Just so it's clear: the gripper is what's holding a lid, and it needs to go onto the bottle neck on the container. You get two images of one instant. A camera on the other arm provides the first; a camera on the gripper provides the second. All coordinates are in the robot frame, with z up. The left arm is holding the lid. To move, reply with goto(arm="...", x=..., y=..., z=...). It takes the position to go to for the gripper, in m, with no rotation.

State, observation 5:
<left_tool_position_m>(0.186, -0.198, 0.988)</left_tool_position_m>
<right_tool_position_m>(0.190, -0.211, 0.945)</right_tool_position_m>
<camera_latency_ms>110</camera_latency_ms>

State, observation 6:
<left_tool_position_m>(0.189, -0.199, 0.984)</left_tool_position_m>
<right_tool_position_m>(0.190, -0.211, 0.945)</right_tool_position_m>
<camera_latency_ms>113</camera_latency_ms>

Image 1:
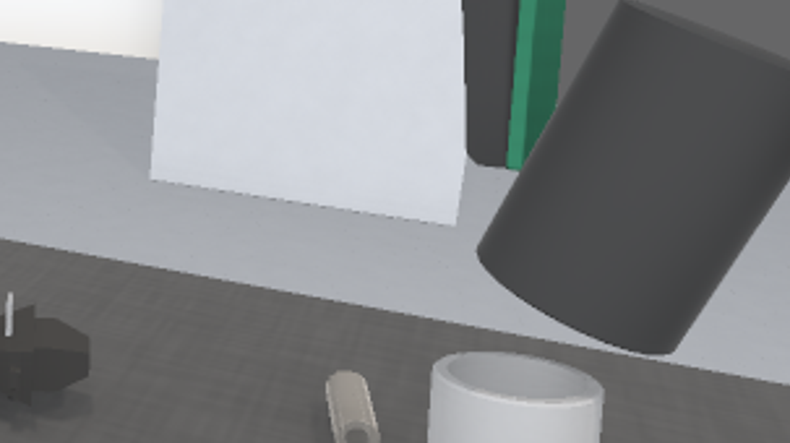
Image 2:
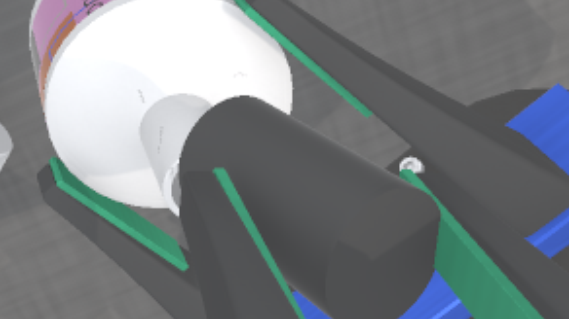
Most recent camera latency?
113 ms
